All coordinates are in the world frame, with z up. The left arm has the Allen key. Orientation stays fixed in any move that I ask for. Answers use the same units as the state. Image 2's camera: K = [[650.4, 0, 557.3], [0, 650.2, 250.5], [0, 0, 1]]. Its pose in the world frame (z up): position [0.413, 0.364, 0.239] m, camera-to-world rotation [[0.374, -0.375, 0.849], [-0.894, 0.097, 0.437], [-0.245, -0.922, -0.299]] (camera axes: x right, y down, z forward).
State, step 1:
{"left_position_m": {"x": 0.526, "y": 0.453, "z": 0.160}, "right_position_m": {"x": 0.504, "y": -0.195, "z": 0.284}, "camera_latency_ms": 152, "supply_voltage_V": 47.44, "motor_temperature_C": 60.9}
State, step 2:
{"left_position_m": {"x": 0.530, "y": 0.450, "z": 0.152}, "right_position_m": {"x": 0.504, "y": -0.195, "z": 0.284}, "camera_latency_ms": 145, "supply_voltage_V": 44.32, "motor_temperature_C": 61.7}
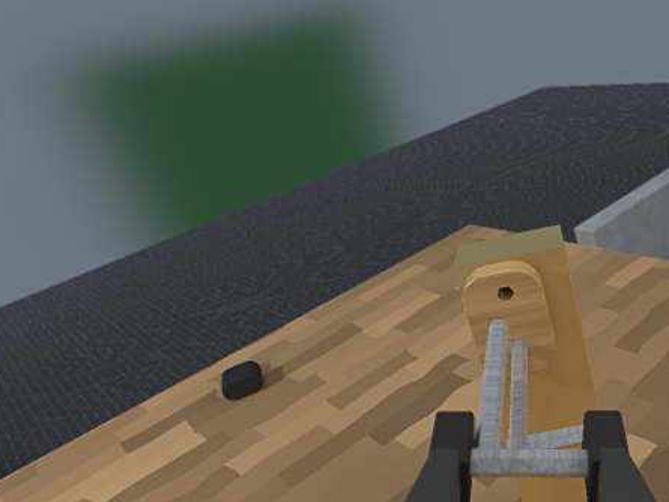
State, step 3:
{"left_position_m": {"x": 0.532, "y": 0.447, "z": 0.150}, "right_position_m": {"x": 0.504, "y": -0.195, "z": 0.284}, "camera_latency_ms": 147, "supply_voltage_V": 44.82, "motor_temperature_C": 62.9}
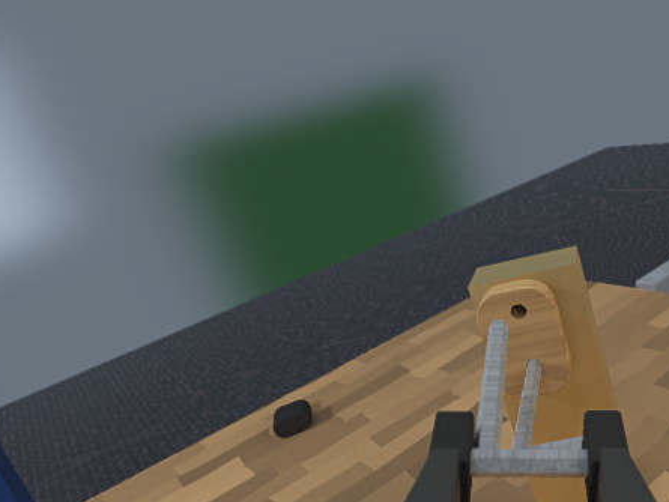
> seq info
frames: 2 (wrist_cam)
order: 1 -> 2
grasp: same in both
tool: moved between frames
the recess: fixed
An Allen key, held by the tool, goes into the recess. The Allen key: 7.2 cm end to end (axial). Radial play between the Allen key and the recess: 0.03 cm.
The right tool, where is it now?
{"x": 0.504, "y": -0.195, "z": 0.284}
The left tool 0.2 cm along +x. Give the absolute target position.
{"x": 0.534, "y": 0.447, "z": 0.150}
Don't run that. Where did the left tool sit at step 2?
{"x": 0.530, "y": 0.450, "z": 0.152}
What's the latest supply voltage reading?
44.82 V
